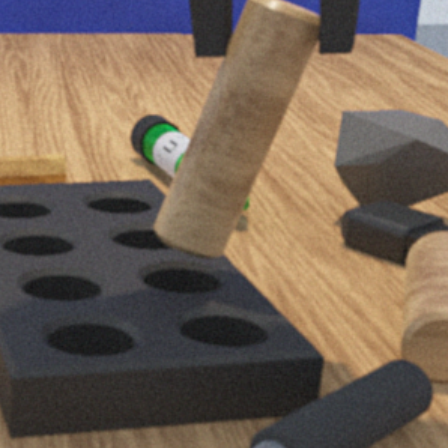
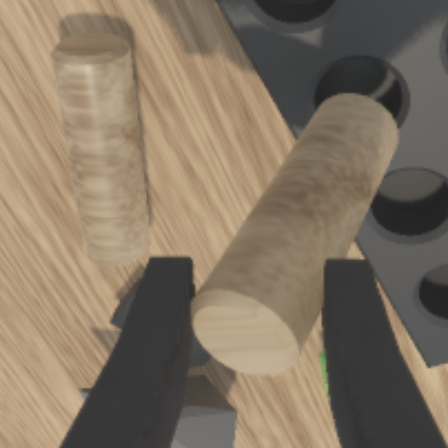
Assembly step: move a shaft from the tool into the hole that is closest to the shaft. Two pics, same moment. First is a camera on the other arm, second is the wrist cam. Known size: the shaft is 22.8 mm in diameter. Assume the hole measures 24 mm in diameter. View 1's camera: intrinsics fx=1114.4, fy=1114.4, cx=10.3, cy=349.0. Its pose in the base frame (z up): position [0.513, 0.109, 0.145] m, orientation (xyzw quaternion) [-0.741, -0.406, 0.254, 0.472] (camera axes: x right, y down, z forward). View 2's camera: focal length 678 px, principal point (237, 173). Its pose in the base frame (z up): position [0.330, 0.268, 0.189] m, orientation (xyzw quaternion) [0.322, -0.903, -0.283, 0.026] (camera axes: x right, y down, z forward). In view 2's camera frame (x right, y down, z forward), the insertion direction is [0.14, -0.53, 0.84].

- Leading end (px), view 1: (186, 245)
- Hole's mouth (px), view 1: (182, 276)
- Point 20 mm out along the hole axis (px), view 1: (187, 214)
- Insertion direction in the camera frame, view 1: [-0.01, 0.90, 0.43]
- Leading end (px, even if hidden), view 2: (357, 127)
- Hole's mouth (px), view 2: (357, 103)
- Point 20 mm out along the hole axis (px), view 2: (358, 138)
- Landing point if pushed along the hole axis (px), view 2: (357, 111)
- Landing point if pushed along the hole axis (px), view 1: (184, 273)

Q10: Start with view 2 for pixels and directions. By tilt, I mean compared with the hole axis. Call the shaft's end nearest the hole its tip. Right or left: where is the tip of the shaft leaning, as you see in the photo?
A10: right

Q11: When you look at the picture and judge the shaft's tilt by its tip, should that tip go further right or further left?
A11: The tip should go further left.

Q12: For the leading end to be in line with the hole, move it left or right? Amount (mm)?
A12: 0.2 mm right

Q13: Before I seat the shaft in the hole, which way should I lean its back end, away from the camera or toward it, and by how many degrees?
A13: Toward the camera, by 5 degrees.

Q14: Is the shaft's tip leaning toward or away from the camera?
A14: It's leaning toward the camera.

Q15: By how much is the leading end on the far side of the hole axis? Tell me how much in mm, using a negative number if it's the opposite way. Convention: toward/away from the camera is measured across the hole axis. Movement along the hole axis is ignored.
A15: 2.5

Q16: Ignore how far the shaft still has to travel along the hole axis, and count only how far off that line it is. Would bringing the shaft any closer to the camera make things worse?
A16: No

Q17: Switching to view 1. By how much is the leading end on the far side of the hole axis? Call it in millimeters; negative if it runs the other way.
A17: 2.4

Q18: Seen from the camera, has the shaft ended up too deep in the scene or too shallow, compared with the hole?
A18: Too deep

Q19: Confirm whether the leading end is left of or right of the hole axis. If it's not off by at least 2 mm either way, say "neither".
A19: neither

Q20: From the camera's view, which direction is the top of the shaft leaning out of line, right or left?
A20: Right
